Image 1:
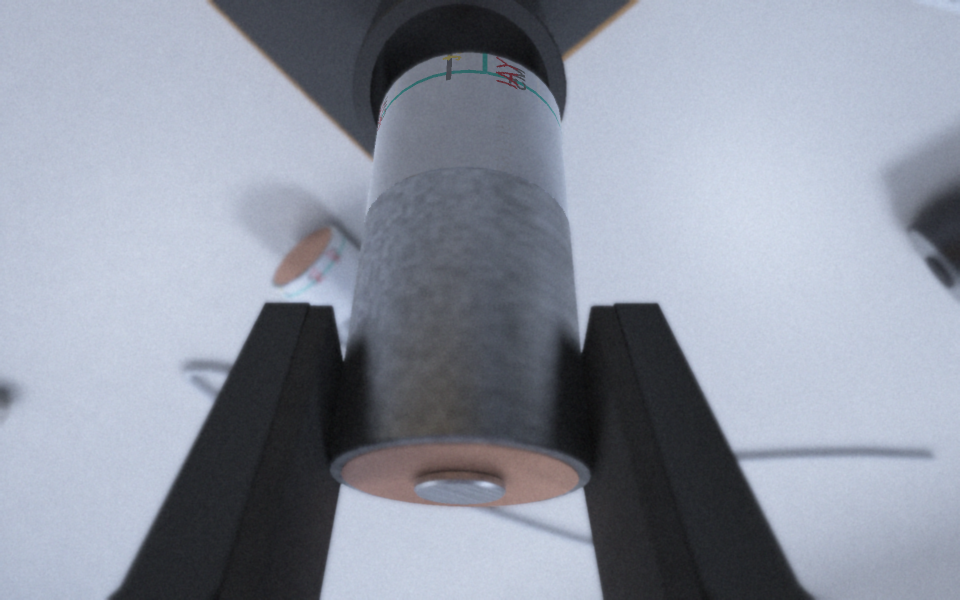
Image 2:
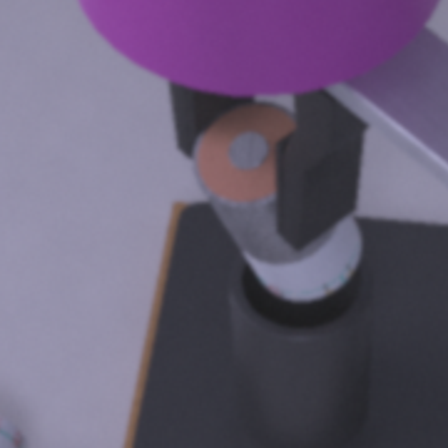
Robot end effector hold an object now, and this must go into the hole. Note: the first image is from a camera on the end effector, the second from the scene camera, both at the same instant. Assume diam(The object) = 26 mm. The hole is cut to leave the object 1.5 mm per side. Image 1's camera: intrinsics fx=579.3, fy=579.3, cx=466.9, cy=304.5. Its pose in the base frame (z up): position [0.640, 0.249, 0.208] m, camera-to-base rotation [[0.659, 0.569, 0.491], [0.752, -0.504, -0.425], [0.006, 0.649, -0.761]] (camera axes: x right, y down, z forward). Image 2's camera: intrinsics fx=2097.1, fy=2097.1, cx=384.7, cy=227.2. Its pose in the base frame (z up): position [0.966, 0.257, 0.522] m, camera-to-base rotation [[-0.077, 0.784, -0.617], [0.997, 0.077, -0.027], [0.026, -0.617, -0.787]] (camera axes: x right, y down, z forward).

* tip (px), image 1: (469,130)
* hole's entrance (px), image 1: (459,102)
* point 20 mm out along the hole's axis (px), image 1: (459,158)
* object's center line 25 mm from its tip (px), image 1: (465,273)
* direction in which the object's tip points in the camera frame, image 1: [0.02, -0.86, 0.52]
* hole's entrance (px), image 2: (301,280)
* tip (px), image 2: (307,250)
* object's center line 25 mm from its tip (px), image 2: (280,203)
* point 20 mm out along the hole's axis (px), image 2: (301,228)
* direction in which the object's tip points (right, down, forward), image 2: [0.22, 0.43, 0.88]
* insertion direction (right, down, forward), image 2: [-0.03, 0.62, 0.79]
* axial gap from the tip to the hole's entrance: 12.5 mm
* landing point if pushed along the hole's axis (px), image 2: (307,282)
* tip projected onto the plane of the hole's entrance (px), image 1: (469,98)
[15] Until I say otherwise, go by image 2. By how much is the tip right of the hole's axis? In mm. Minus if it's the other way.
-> +1.5
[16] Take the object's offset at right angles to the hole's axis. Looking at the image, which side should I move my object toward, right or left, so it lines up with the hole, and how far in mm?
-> Left, 1.5 mm
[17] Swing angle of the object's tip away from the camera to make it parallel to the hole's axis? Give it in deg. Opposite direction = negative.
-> -11.5
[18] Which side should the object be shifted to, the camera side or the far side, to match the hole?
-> The far side, 0.6 mm.
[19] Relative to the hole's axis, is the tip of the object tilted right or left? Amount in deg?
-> 14.4° right
